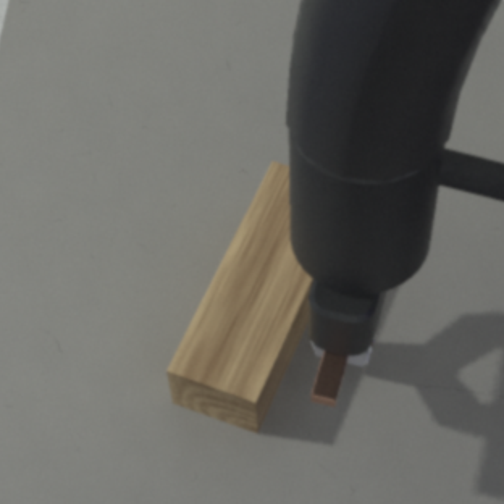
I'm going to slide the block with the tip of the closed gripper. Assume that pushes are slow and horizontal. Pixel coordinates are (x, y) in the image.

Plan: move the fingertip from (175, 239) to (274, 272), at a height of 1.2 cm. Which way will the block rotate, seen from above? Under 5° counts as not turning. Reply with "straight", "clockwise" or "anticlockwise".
clockwise
